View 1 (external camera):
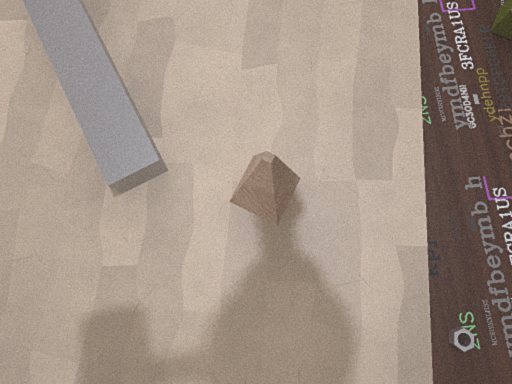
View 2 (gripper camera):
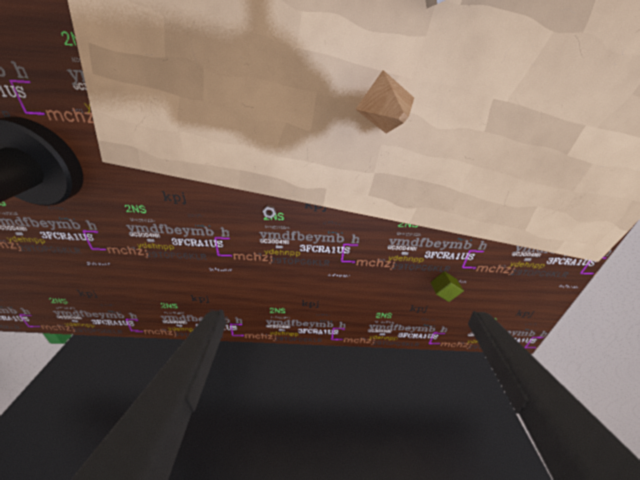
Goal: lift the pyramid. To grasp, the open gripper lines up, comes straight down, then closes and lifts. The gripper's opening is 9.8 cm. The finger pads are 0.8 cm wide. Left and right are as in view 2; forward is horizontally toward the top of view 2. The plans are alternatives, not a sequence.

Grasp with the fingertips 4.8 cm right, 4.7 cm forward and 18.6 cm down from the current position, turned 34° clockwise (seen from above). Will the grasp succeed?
Yes.

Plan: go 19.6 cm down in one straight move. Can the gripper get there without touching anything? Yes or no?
Yes

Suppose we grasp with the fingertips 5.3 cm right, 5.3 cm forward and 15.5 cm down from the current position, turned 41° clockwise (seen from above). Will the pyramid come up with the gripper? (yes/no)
yes

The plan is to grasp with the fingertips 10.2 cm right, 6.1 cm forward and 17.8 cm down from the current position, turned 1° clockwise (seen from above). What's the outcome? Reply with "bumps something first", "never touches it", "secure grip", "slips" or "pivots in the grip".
bumps something first

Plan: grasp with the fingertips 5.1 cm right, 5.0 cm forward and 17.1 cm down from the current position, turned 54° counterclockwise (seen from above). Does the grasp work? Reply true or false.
true

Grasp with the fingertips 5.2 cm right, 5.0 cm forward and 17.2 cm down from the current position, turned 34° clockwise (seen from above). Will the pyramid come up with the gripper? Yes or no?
Yes

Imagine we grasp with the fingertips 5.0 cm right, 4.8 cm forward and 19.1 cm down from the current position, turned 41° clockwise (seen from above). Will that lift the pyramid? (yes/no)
yes

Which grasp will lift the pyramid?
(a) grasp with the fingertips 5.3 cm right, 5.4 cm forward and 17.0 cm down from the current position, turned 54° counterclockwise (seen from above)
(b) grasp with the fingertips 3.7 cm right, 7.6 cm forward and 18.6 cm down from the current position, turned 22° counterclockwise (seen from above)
(a)
